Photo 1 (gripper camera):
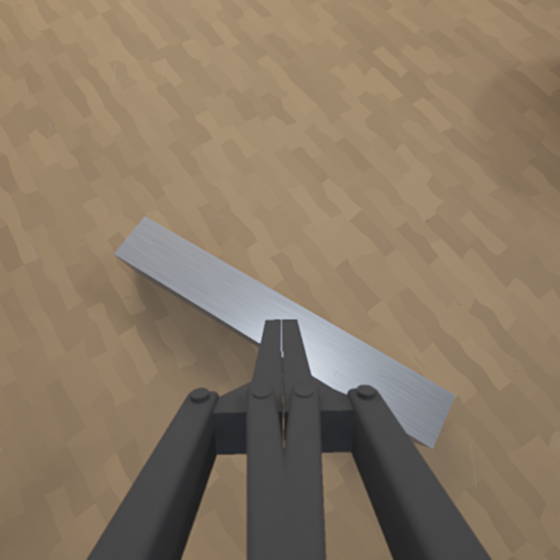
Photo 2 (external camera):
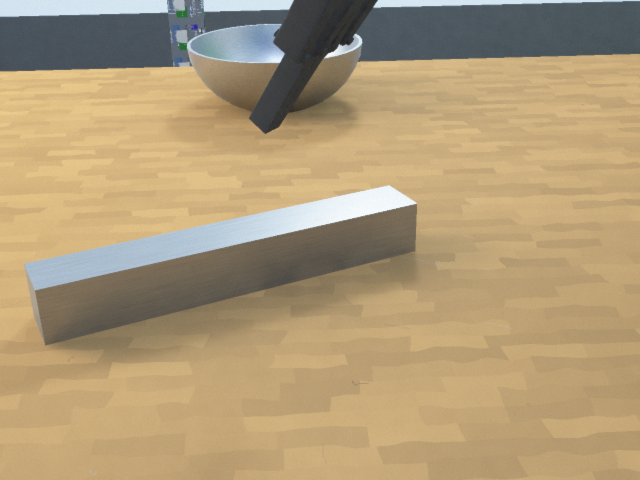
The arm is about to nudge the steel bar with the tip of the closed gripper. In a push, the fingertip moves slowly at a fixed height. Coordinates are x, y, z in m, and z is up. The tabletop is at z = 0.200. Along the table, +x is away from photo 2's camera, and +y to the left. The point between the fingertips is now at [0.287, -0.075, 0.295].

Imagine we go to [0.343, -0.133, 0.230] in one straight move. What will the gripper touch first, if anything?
The steel bar
